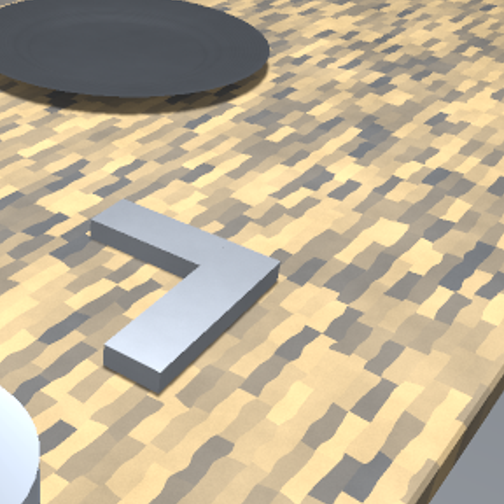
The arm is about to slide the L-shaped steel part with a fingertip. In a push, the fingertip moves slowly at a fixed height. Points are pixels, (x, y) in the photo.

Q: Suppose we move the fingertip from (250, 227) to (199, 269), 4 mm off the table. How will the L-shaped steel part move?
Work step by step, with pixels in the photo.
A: In the photo, it goes mostly left.
The center of mass is at (181, 280).
The push's line passes through the center of mass.
Pushing left, through the center of mass, slides it with almost no turn.
Answer: It slides along with almost no turn.
